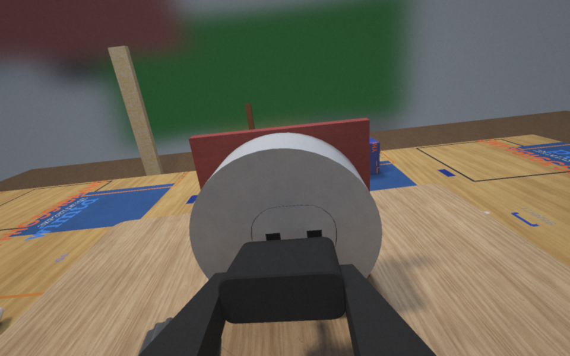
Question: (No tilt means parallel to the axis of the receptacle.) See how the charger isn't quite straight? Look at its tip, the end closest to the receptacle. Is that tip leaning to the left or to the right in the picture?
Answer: Right

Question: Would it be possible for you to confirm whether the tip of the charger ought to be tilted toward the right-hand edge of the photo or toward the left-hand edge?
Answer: It ought to be tilted toward the left-hand edge.

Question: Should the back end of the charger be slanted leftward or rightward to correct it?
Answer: It should be slanted rightward.

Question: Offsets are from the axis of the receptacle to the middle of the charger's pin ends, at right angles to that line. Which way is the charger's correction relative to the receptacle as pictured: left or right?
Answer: Right

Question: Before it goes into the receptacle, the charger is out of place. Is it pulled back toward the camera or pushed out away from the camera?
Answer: Pushed out

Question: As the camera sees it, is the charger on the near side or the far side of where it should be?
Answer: the far side

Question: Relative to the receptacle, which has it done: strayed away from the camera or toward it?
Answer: away

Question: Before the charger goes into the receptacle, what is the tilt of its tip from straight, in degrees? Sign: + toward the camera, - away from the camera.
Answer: -13°

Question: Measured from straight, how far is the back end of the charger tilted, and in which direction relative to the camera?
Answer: 13°, toward the camera

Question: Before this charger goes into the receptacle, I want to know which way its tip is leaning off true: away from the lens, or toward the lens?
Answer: Away from the lens
